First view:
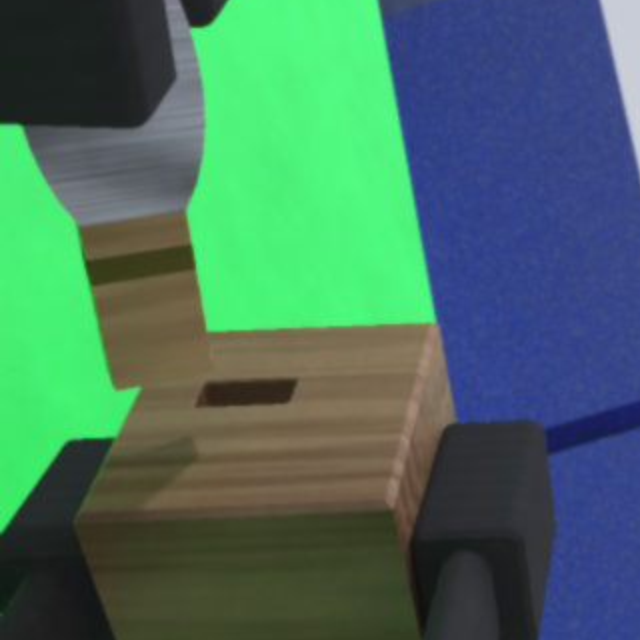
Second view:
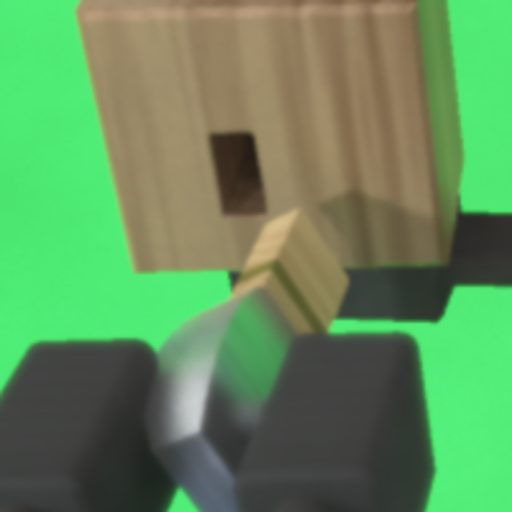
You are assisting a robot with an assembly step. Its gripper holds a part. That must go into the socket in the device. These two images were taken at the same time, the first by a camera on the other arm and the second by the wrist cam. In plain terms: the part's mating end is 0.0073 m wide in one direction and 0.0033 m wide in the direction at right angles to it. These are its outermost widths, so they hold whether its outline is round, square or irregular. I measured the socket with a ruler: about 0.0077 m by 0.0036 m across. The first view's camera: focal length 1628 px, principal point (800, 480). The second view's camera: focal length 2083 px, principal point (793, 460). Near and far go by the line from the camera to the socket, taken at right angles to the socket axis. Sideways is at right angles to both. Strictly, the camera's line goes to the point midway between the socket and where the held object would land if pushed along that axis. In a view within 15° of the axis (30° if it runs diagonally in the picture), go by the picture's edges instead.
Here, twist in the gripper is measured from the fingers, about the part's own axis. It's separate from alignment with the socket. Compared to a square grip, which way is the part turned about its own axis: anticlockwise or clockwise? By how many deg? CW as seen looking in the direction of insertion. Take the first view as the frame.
24° anticlockwise
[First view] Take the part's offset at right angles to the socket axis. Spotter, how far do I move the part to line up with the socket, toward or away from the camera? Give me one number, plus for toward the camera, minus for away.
-4.1 mm
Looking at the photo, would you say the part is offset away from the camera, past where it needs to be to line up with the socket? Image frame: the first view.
No
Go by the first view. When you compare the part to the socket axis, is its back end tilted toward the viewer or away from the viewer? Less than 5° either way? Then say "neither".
neither
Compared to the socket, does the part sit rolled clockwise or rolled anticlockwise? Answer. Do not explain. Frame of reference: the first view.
anticlockwise
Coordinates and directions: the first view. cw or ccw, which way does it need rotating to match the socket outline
cw
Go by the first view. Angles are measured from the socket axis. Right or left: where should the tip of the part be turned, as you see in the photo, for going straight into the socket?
right
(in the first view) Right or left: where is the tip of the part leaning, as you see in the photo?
left
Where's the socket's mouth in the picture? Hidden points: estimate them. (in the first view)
(245, 392)
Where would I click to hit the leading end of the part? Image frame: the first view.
(161, 372)
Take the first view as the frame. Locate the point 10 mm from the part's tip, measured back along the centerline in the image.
(138, 254)
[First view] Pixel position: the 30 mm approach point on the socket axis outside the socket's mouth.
(150, 40)
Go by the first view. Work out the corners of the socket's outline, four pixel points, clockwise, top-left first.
(203, 381), (296, 377), (288, 402), (192, 406)
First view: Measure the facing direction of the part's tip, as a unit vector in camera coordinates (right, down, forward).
[-0.05, 0.83, 0.56]
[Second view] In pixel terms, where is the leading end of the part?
(308, 251)
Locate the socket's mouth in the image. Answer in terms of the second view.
(238, 175)
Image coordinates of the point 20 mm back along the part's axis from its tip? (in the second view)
(252, 377)
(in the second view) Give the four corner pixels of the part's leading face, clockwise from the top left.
(265, 222), (300, 206), (350, 280), (315, 296)
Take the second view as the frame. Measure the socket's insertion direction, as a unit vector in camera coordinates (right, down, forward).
[-0.05, -0.59, 0.80]
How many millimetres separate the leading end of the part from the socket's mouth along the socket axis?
6.0 mm
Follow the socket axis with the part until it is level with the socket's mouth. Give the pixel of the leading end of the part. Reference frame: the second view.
(318, 214)
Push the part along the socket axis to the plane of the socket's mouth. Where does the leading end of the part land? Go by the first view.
(180, 435)
